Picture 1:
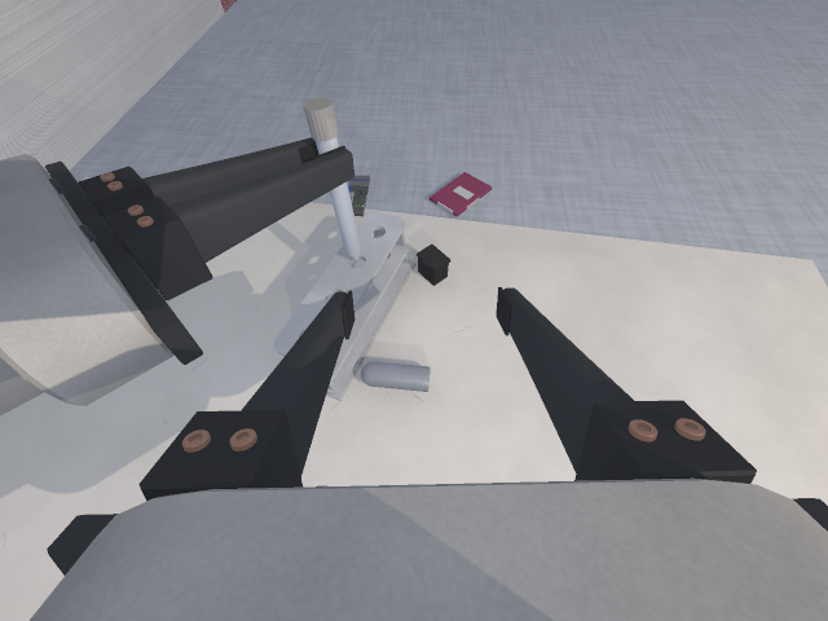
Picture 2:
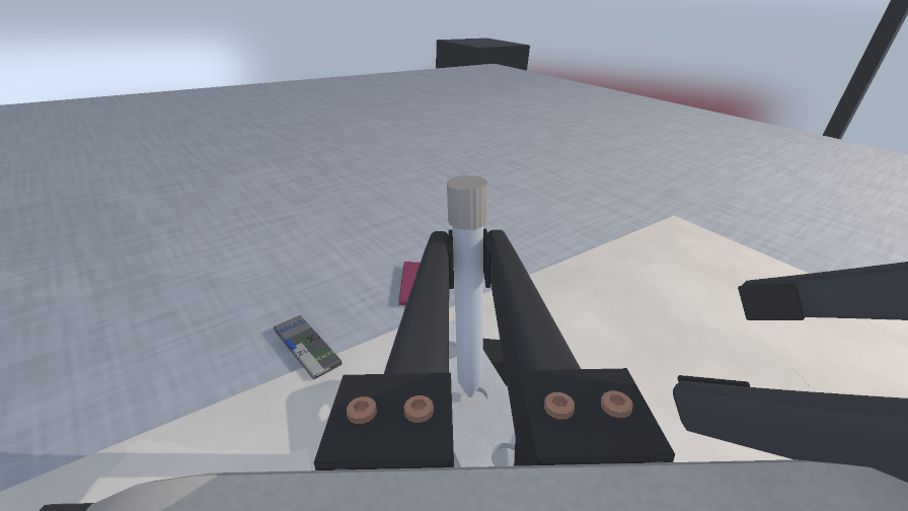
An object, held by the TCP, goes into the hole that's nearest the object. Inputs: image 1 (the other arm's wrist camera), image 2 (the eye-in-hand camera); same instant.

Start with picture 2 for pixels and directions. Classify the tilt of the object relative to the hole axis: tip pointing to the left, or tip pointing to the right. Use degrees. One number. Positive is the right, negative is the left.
0.1
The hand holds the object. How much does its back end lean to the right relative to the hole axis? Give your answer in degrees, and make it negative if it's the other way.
-0.1
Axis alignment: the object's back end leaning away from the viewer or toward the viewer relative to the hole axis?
Away
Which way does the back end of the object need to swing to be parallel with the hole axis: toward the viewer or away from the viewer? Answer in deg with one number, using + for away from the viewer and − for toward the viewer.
-3.6
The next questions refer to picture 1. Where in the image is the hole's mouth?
(357, 262)
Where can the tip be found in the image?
(355, 259)
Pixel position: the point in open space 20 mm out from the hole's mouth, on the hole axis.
(349, 238)
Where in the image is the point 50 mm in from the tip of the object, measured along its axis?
(338, 188)
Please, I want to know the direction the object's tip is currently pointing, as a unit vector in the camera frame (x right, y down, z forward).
[0.04, 0.60, 0.80]
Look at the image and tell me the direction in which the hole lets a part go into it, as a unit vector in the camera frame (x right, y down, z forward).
[0.09, 0.56, 0.82]
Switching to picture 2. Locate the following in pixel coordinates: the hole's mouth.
(474, 396)
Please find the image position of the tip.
(470, 395)
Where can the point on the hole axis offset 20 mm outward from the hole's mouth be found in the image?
(473, 362)
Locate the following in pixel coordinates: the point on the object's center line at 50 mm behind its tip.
(468, 292)
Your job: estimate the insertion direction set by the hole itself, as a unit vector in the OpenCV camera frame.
[0.03, 0.83, 0.56]
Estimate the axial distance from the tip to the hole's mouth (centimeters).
0.1 cm
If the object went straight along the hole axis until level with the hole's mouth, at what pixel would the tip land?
(470, 396)
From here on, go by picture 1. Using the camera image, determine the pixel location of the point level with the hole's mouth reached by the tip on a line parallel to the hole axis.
(355, 260)
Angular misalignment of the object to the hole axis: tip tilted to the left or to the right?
Left
